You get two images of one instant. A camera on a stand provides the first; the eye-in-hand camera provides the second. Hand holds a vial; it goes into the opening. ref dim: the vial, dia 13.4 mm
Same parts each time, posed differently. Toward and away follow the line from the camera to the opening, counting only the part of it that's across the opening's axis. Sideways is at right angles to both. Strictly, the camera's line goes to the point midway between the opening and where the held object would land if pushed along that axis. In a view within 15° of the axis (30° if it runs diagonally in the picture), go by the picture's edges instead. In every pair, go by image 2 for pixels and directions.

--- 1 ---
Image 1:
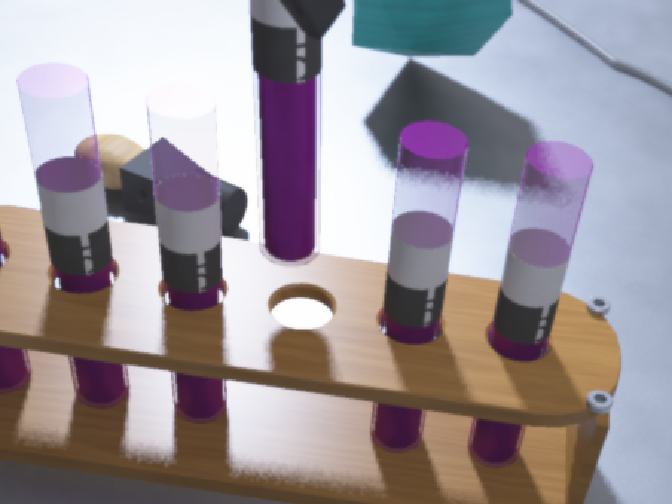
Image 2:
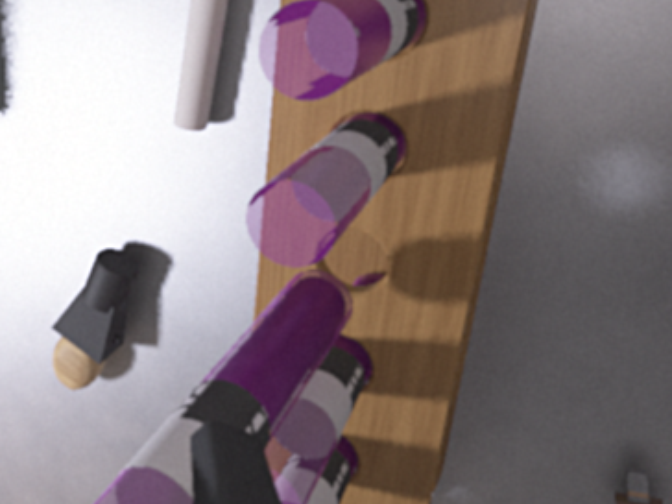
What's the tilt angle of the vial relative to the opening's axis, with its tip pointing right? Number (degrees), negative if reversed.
+1.8
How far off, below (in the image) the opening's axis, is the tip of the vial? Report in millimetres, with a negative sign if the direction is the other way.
+3
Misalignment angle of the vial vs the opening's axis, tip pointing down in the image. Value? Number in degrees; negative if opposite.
-2.0
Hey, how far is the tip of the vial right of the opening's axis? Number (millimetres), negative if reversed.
-3

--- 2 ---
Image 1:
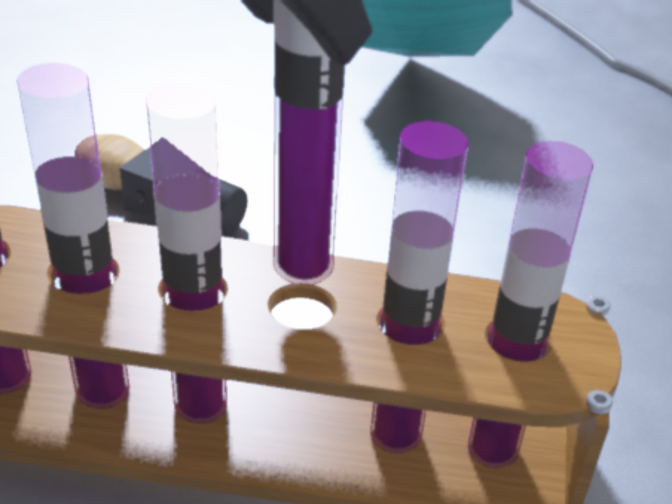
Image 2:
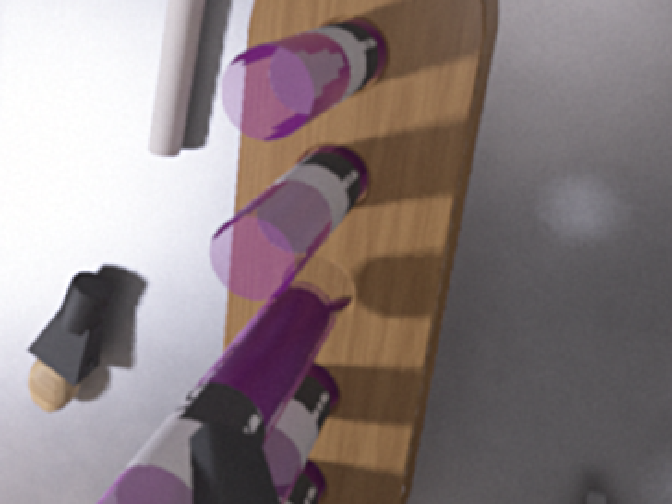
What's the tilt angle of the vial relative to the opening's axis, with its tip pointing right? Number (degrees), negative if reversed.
0.0
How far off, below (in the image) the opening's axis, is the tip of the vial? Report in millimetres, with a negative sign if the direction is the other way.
0
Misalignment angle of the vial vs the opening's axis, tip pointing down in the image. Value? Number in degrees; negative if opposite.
0.0
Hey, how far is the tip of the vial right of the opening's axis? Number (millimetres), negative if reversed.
0

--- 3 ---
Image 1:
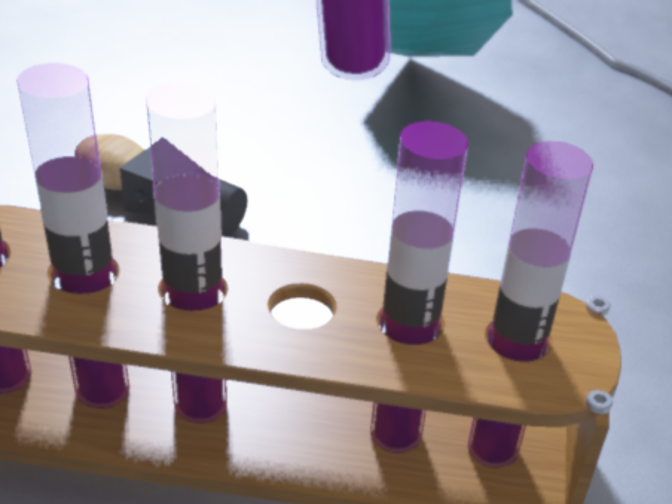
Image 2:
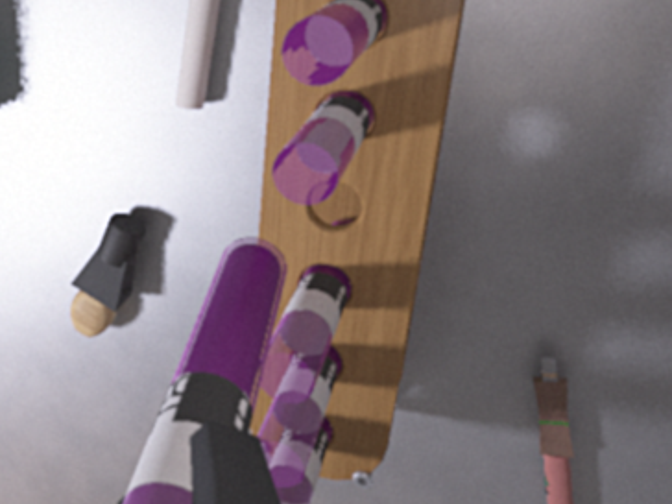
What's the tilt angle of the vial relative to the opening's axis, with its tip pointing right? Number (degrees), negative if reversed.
-8.5
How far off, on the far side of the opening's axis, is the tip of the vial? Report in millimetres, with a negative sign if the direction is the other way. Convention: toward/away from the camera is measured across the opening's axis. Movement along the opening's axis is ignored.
-5
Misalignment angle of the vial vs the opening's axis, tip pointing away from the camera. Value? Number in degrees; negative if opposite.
-2.3
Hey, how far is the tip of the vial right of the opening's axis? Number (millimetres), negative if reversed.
-9

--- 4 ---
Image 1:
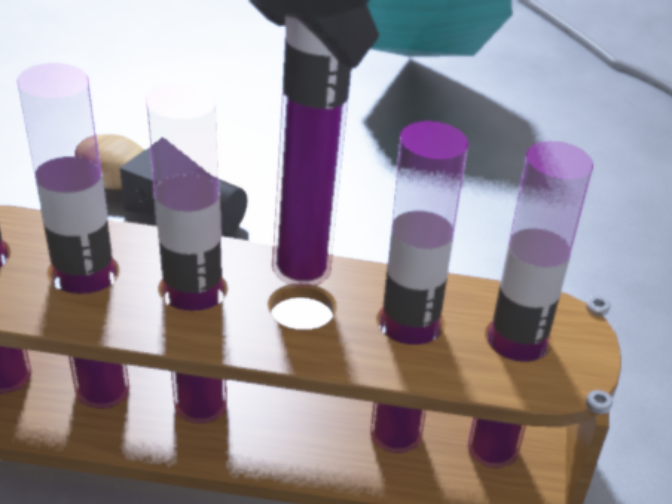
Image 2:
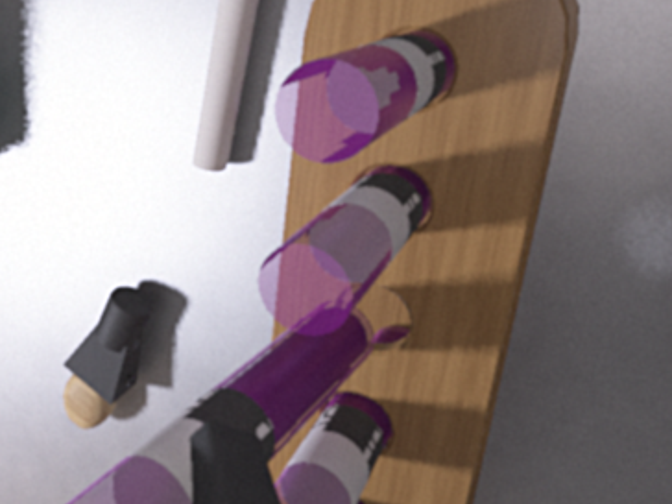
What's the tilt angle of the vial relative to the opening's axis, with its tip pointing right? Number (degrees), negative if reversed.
+4.6
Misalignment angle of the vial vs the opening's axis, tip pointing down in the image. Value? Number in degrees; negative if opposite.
+1.9
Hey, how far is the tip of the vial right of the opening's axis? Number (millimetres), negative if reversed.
-4

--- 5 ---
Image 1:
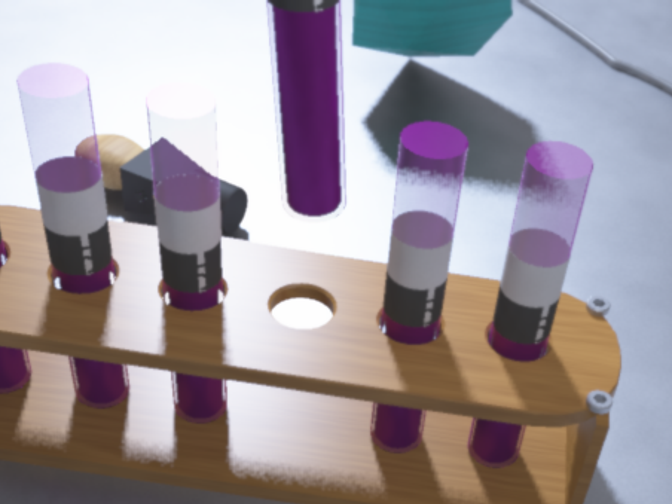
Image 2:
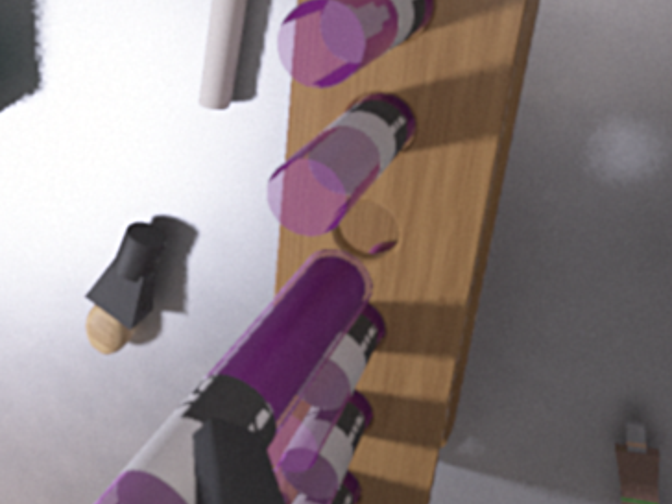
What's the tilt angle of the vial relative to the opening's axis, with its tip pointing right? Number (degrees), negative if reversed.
+3.4
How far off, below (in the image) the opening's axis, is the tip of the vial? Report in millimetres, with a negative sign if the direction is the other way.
-2
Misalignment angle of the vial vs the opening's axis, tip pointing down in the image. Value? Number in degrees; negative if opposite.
-5.2
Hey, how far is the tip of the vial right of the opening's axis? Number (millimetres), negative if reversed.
+2

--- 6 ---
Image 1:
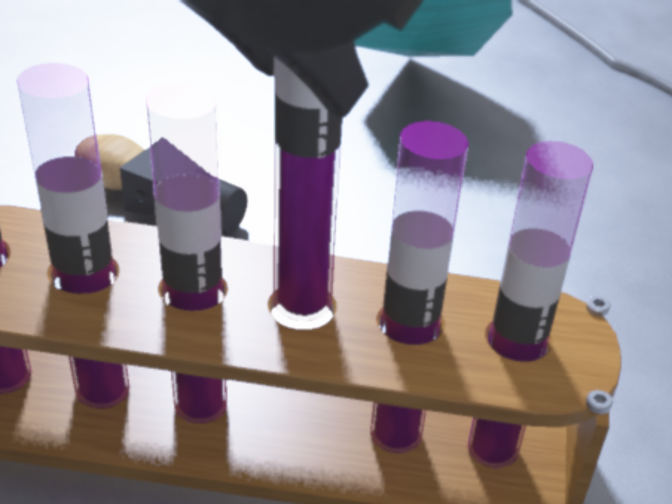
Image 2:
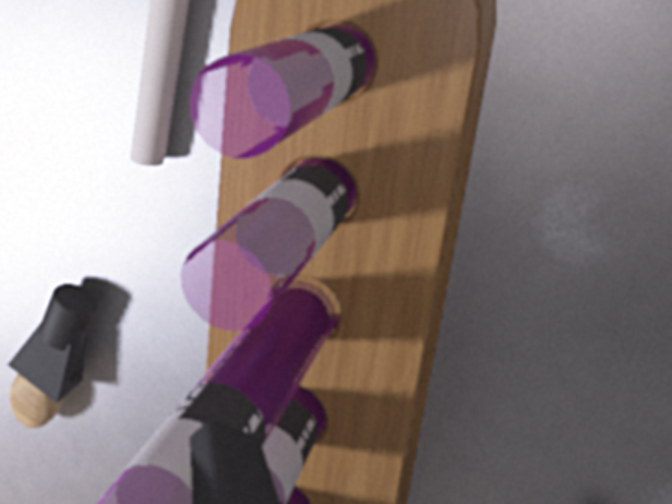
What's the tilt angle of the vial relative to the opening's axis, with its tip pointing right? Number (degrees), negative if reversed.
-0.1
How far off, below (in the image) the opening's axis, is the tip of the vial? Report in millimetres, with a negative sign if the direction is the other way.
0
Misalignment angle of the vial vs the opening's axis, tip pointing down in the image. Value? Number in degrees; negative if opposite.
+0.1
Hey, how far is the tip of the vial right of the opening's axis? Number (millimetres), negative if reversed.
0
